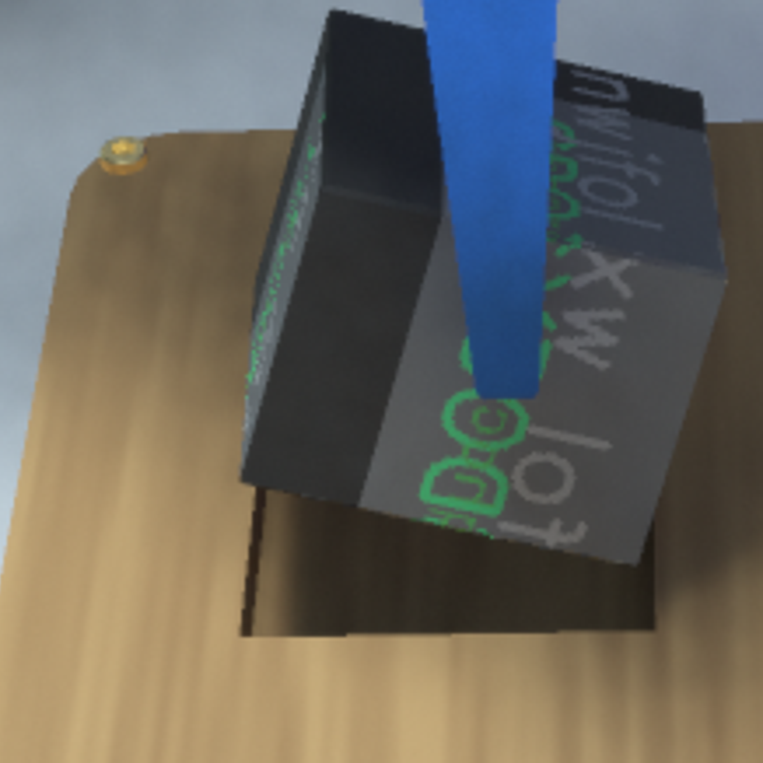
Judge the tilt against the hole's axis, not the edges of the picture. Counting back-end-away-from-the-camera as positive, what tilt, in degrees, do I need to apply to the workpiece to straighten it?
-8 degrees

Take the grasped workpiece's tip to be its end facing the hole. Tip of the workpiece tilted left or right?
Left

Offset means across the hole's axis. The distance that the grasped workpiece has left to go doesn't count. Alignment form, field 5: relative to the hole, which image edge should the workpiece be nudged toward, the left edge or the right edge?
Right edge
